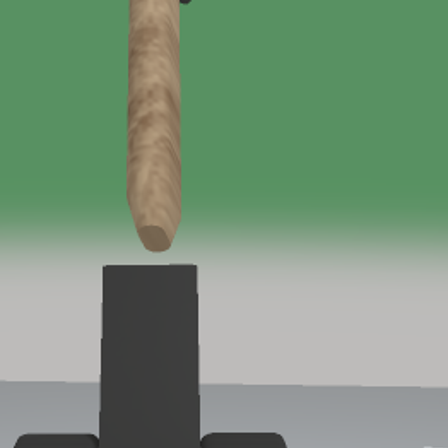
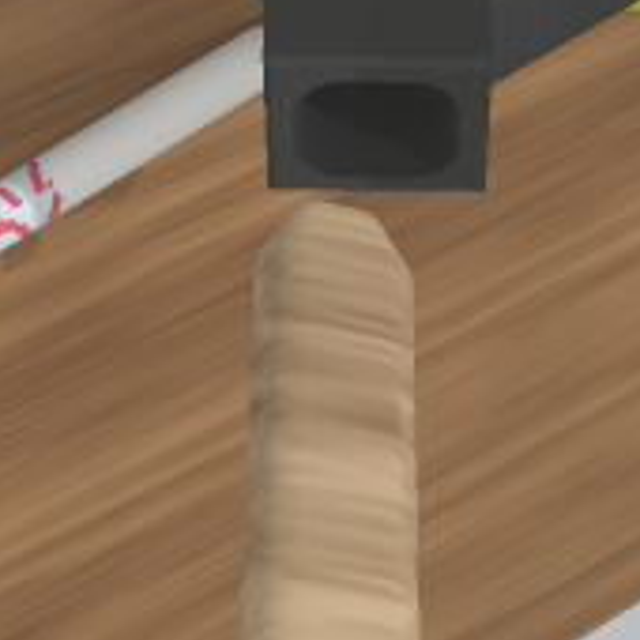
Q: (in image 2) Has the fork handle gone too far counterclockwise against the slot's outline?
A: No

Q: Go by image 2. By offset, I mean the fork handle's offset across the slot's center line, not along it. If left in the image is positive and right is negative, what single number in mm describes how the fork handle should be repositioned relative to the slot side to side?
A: -2.4 mm

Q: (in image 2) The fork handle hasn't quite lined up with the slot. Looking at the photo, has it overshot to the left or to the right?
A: It has overshot to the left.

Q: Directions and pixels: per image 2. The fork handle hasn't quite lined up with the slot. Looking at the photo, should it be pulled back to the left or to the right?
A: It should be pulled back to the right.
